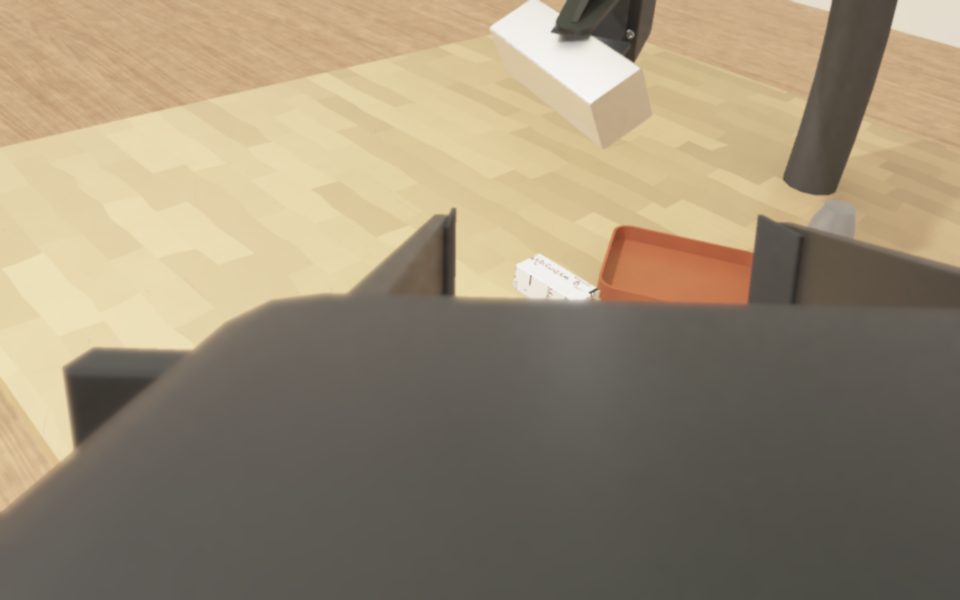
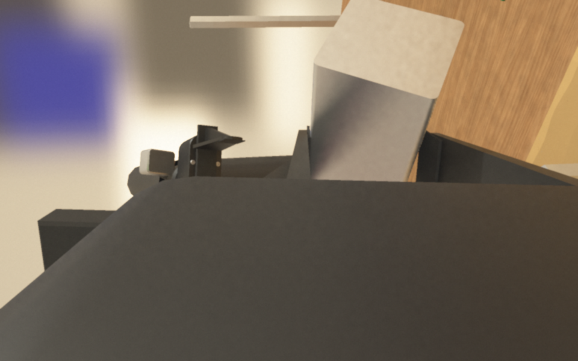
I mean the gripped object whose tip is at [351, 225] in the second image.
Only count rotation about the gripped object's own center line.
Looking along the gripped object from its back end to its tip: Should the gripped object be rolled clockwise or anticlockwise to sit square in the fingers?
Anticlockwise
